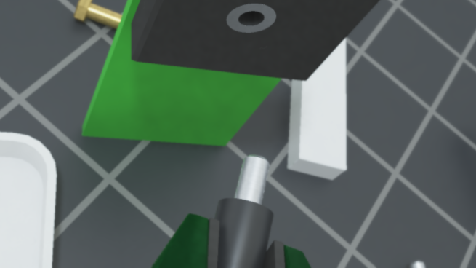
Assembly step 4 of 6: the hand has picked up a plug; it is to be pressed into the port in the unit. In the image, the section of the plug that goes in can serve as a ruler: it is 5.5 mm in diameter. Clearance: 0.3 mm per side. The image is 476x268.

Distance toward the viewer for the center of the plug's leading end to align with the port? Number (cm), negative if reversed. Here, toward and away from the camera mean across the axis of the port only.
+0.30
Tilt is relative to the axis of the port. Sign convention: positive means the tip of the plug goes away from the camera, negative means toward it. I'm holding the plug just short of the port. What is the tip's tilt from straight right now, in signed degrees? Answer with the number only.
2
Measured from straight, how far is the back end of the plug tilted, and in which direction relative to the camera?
2°, toward the camera
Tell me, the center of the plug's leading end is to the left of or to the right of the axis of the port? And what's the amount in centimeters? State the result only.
0.20 cm left
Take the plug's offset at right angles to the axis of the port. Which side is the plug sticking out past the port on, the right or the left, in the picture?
left
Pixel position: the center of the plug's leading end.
(257, 158)
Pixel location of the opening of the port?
(251, 18)
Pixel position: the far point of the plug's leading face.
(257, 162)
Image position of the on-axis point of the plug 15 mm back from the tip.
(241, 228)
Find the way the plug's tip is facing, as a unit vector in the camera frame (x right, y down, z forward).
[0.22, -0.84, 0.50]
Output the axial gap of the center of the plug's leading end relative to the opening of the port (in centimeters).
3.29
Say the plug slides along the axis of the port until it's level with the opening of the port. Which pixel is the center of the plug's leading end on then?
(243, 26)
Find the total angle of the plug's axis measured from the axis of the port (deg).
18
